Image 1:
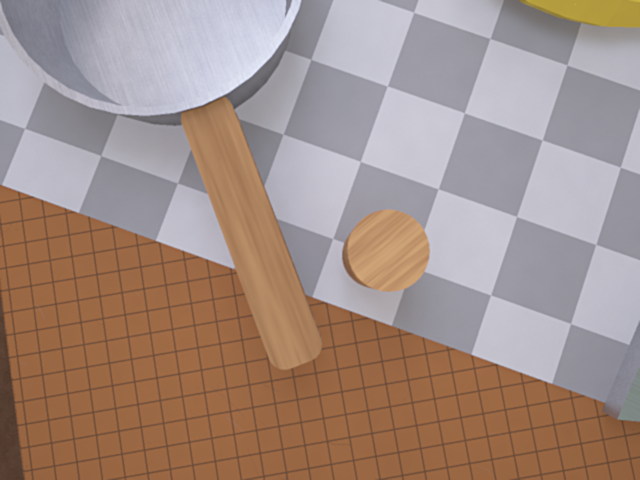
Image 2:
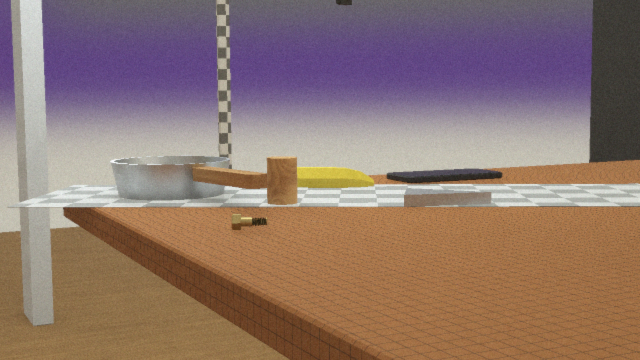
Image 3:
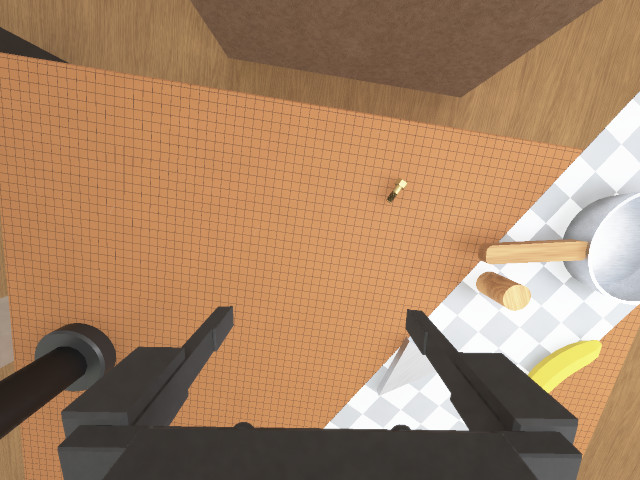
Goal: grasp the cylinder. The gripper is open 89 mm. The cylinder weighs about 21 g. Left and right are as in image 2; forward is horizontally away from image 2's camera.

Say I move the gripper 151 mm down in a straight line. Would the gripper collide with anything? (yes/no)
no
